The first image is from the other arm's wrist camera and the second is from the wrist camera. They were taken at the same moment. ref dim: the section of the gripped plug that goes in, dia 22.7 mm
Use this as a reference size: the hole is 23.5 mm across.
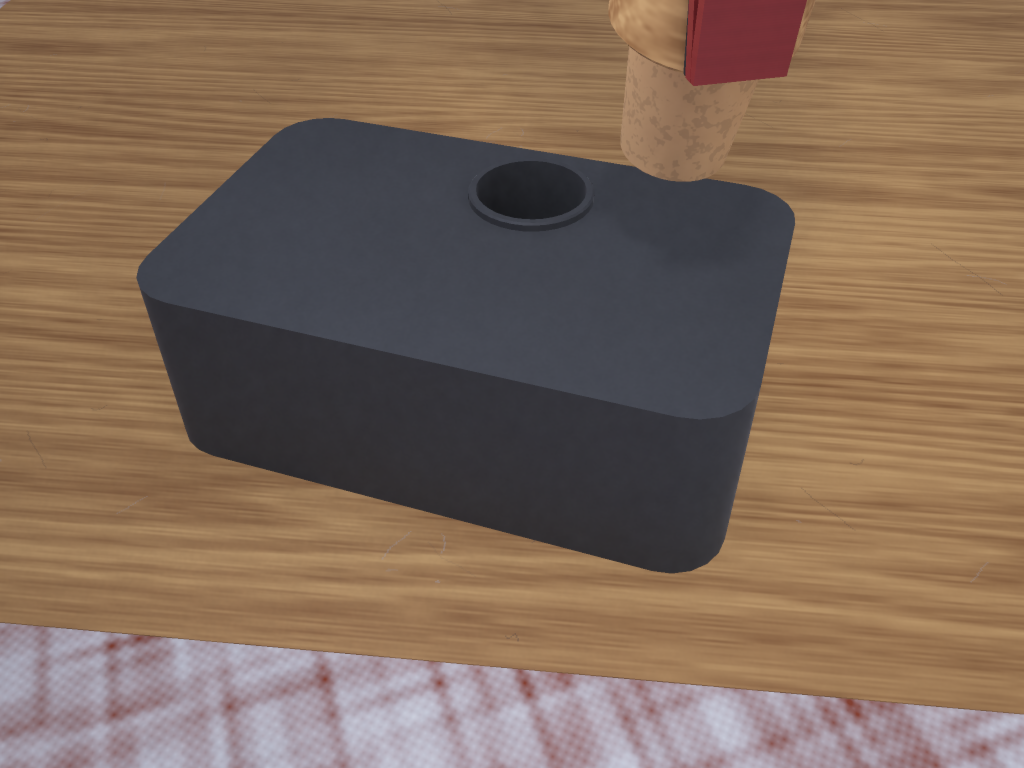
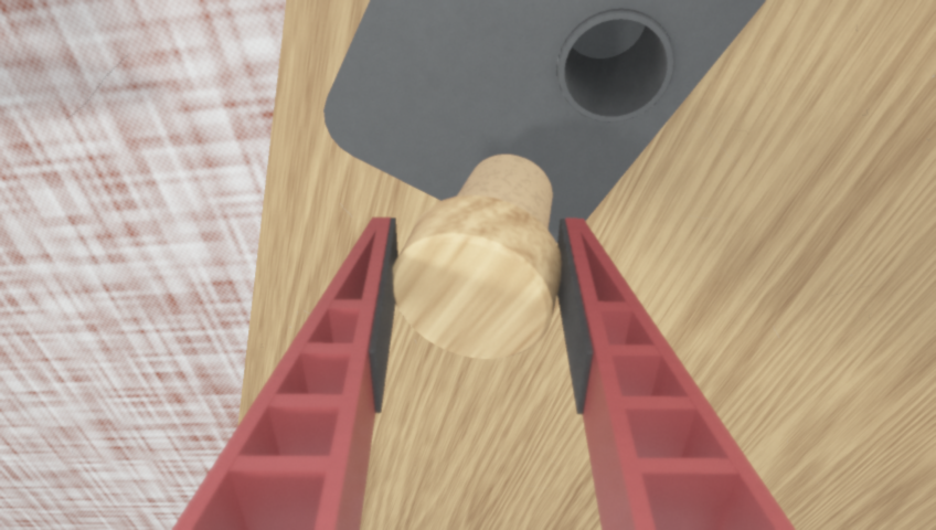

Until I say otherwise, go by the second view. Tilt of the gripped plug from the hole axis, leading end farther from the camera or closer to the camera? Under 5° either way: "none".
none

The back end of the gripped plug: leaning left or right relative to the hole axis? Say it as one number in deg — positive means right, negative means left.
-10

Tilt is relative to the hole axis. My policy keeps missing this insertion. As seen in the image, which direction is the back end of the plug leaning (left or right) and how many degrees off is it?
Left, 10 degrees

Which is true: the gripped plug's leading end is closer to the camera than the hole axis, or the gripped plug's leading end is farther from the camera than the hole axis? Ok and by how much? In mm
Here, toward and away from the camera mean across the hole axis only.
18.7 mm farther

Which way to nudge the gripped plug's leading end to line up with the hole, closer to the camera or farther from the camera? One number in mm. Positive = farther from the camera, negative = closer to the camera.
-18.7
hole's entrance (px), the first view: [531, 188]
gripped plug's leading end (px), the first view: [673, 146]
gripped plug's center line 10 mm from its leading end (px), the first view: [684, 100]
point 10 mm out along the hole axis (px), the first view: [531, 146]
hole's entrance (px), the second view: [615, 70]
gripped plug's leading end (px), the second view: [510, 191]
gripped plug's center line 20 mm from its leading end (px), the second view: [490, 244]
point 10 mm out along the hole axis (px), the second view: [619, 87]
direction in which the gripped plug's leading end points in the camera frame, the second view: [0.25, -0.63, 0.74]
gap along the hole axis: 20.0 mm
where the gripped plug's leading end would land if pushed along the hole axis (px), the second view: [513, 150]
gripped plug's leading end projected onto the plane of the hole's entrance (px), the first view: [661, 238]
